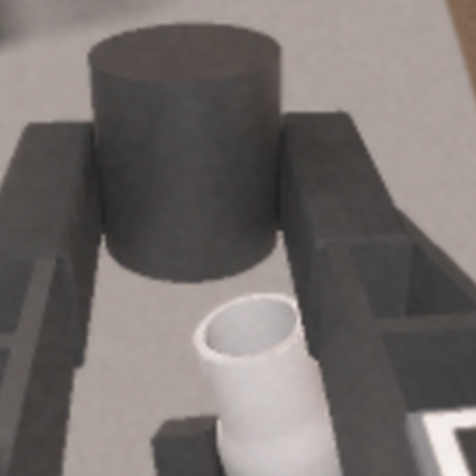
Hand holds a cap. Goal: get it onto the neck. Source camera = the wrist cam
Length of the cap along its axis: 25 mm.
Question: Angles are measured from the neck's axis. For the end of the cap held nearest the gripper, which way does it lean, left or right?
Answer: right
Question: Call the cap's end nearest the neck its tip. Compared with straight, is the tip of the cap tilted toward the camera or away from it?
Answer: The tip is tilted 3.3° away from the camera.
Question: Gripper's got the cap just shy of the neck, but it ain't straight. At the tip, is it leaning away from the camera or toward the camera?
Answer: Away
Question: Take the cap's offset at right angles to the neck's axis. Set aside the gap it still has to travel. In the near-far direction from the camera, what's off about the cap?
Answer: It's too near the camera.
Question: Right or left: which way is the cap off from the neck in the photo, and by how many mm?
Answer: Left, 4.2 mm
